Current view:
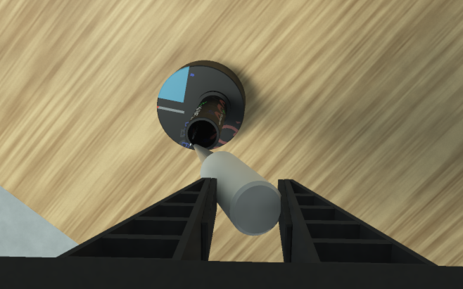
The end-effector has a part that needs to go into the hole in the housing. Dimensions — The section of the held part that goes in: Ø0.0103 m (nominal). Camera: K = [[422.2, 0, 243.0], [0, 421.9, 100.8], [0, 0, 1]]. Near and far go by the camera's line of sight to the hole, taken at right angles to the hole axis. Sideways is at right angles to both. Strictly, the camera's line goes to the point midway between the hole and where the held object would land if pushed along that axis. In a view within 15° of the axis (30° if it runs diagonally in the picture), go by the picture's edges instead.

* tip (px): [195, 146]
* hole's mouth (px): [202, 134]
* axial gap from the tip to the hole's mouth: 0.5 mm
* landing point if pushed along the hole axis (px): [195, 145]

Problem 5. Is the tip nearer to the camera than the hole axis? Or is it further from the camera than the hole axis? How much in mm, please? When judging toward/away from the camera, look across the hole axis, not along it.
6.6 mm further

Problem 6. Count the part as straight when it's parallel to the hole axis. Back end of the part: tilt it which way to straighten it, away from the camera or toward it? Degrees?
Away from the camera, 15°

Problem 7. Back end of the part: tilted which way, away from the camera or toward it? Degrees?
Toward the camera, 15°

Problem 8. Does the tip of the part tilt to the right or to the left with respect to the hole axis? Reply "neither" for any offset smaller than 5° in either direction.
left

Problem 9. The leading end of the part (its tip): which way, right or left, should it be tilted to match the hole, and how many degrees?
Right, 14°
